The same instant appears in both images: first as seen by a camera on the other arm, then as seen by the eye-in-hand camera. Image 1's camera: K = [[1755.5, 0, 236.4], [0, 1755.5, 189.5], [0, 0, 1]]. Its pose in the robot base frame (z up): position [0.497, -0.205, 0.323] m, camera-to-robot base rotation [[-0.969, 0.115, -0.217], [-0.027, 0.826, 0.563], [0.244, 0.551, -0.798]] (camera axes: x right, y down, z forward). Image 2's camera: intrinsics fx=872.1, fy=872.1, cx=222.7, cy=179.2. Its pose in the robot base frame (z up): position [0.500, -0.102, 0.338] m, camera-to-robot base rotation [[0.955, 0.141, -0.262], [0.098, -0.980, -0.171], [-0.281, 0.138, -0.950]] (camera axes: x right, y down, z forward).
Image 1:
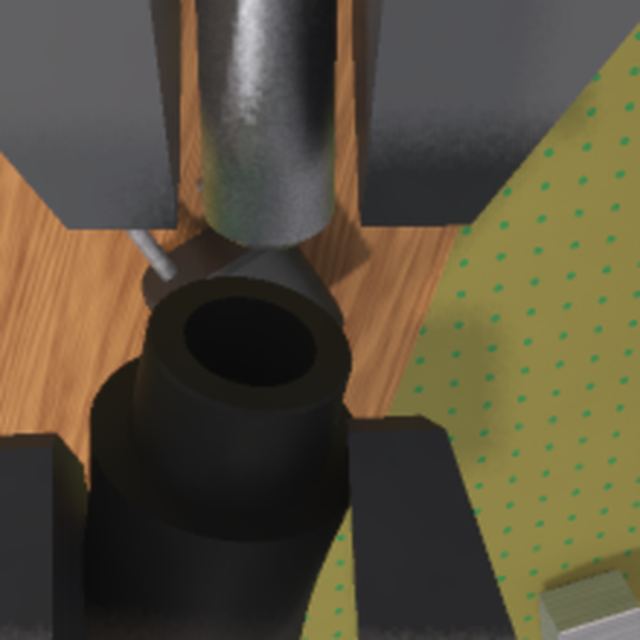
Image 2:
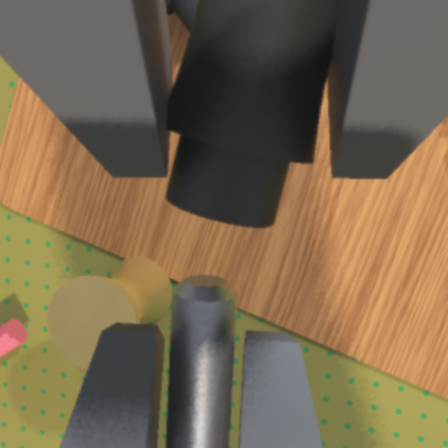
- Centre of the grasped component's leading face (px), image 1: [250, 340]
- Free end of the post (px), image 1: [268, 225]
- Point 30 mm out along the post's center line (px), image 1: [272, 536]
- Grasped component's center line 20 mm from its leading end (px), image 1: [205, 532]
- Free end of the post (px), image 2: [205, 280]
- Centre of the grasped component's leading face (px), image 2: [219, 211]
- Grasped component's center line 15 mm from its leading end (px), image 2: [246, 101]
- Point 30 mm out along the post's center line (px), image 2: [216, 57]
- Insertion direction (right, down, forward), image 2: [-0.05, 0.99, 0.16]
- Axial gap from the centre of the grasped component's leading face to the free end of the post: 10 mm
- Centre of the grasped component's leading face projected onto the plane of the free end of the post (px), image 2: [215, 282]
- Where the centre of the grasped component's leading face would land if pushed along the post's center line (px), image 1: [248, 230]
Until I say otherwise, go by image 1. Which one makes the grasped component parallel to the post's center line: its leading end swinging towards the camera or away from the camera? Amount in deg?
1° away
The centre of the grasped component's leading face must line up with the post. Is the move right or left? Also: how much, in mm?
1 mm right
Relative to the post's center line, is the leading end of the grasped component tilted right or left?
Right
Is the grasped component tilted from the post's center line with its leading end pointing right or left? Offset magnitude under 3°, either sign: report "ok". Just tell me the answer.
Right
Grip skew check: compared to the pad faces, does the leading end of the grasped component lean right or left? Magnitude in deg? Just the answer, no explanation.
14° right
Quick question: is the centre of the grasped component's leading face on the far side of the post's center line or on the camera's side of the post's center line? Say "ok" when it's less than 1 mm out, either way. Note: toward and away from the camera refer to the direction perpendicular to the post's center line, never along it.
ok
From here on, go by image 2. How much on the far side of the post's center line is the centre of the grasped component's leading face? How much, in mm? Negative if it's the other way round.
-1
